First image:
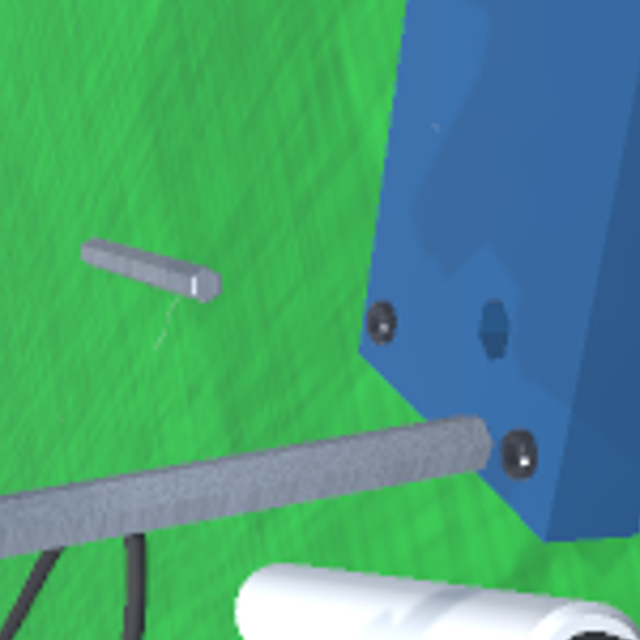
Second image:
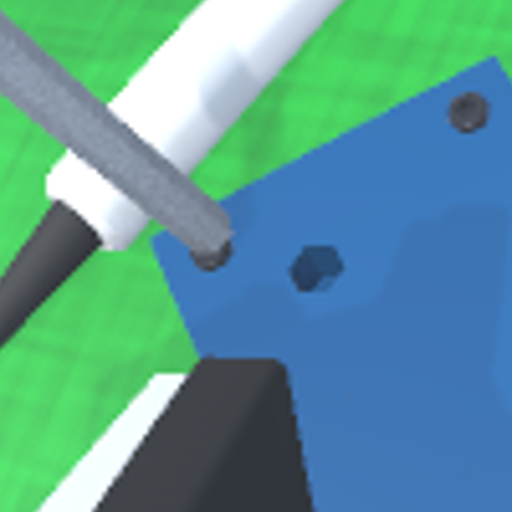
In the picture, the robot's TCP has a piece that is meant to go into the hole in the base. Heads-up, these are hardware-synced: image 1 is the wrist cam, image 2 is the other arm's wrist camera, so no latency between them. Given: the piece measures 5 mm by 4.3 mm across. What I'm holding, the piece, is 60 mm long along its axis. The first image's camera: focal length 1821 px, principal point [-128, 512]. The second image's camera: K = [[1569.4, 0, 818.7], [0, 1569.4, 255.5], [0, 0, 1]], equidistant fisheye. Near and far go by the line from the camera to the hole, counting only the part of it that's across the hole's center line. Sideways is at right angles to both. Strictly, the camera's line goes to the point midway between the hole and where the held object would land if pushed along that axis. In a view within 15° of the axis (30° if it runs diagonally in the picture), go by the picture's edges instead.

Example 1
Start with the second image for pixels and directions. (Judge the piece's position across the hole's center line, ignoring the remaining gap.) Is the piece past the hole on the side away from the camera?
Yes
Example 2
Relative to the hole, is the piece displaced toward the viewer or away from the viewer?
Away from the viewer
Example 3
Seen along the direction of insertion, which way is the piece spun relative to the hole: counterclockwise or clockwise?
It's spun clockwise.
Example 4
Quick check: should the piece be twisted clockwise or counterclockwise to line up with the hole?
counterclockwise
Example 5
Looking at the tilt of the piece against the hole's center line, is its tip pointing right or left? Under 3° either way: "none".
Right
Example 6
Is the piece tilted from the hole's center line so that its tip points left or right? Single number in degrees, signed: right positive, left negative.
+11
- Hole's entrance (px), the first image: [494, 329]
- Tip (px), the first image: [476, 441]
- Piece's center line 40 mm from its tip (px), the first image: [41, 519]
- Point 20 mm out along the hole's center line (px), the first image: [270, 342]
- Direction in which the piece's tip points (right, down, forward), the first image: [0.94, -0.16, 0.30]
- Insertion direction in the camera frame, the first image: [0.99, -0.07, 0.13]
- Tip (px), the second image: [213, 233]
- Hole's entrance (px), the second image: [316, 268]
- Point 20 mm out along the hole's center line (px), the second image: [250, 153]
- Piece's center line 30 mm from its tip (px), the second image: [35, 82]
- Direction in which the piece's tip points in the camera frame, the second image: [0.19, 0.40, 0.90]
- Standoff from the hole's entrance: 3.9 mm
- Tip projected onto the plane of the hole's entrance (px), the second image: [226, 253]
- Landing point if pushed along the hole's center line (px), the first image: [520, 438]
